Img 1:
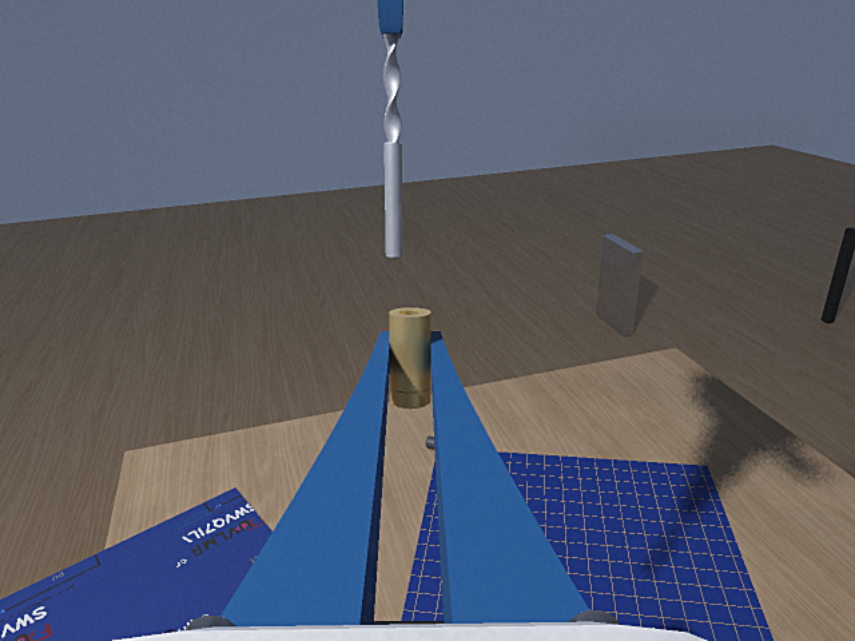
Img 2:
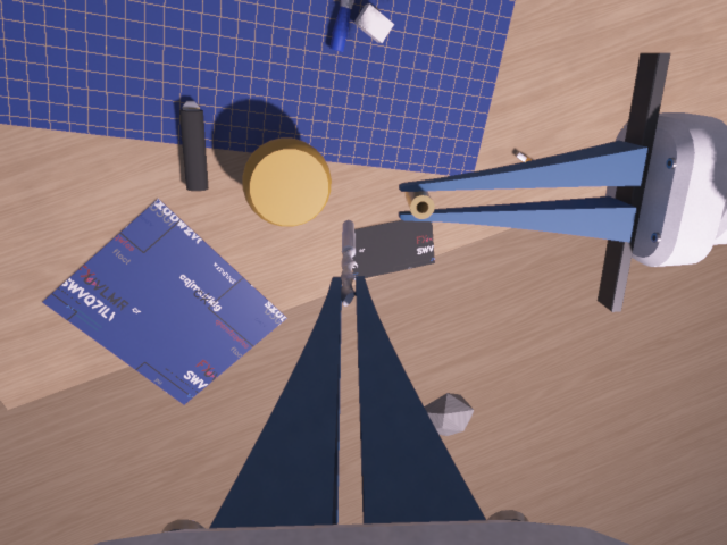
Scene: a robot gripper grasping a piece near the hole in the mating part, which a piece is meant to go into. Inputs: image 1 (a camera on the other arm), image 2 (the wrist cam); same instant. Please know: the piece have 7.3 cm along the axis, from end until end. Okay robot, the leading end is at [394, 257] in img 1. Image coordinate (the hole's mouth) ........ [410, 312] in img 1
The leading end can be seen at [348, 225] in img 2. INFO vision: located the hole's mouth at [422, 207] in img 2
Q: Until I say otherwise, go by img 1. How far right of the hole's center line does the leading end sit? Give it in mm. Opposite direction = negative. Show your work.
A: Leading end at [394, 257], hole at [410, 312]
Gap along the axis ≈ 9.1 mm
Pushed straight in, it lands at [394, 287]
Its miss has a component of 15.0 px left
Scale that way ≈ 3.63 px/mm
Offset = 15.0 / 3.63 = 4.1 mm
Answer: -4.1
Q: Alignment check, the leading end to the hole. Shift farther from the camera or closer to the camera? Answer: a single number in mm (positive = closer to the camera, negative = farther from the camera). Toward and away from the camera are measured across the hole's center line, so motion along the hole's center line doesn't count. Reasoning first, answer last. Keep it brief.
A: Img 1: leading end at [394, 257], hole at [410, 312]
Img 2: leading end at [348, 225], hole at [422, 207]
Let g be the gap along the axis, d the offset away from img 1's camera, and s the offset to the right in img 1
s ≈ -4.1 mm
In img 1 it looks 16.3 mm out along the axis: 0.97 g + 0.23 d = 16.3
In img 2 it looks -31.0 mm across the axis (right is positive): -0.9 d + 0.43 s = -31.0
Solving: g = 9.1 mm, d = 32.5 mm
Answer: +32.5
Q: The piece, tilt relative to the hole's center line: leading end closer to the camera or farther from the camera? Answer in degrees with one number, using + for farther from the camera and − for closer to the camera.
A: 0
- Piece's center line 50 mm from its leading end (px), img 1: [392, 78]
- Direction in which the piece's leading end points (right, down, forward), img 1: [0.00, 0.97, 0.24]
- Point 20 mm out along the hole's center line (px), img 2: [428, 220]
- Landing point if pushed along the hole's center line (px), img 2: [348, 219]
